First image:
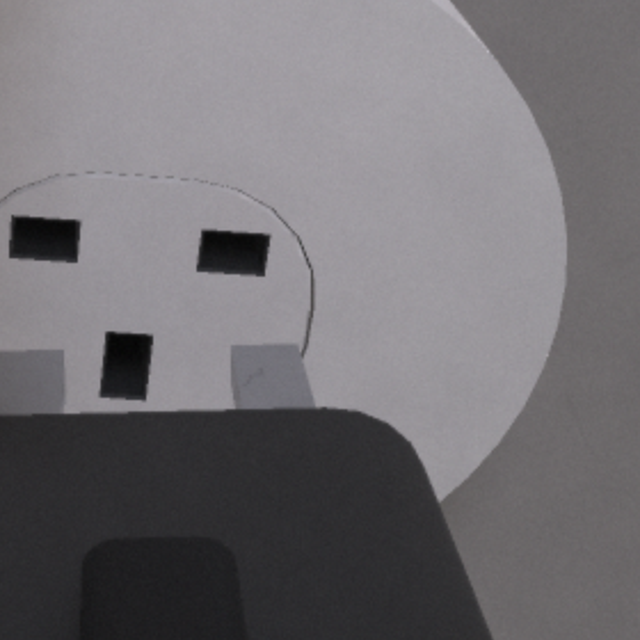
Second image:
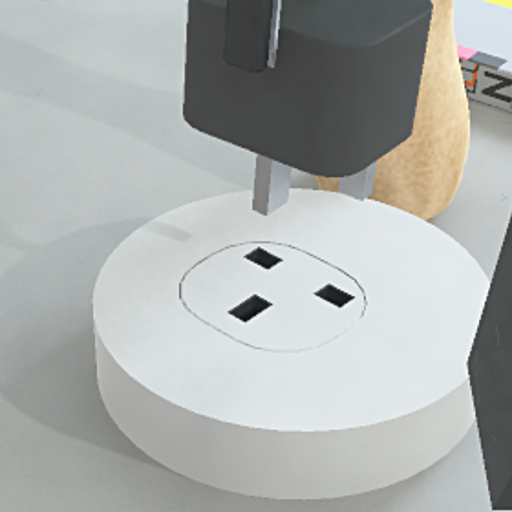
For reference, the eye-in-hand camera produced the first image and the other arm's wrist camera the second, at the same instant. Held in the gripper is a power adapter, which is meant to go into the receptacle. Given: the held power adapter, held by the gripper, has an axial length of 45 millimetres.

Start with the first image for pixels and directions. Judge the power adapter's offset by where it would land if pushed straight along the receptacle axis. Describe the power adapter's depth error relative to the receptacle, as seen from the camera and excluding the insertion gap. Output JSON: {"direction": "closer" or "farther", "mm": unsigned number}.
{"direction": "closer", "mm": 3.2}
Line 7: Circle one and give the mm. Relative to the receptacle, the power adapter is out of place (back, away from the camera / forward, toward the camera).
Forward, toward the camera, 3.2 mm
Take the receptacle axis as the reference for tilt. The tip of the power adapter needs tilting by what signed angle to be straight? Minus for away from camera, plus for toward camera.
+3.6°
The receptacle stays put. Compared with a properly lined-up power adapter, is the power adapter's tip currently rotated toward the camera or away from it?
The tip is rotated 3.6° away from the camera.
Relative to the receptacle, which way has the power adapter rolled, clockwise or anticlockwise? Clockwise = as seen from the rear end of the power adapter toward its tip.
anticlockwise
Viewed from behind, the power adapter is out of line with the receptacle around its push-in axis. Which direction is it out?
Counterclockwise
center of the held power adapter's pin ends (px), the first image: [148, 446]
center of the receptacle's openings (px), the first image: [131, 314]
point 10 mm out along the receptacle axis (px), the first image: [133, 368]
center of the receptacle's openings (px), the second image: [271, 294]
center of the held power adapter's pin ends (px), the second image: [289, 194]
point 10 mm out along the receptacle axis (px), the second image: [273, 258]
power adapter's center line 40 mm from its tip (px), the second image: [307, 19]
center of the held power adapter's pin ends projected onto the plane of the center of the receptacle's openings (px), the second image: [283, 289]
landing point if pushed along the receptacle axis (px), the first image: [141, 291]
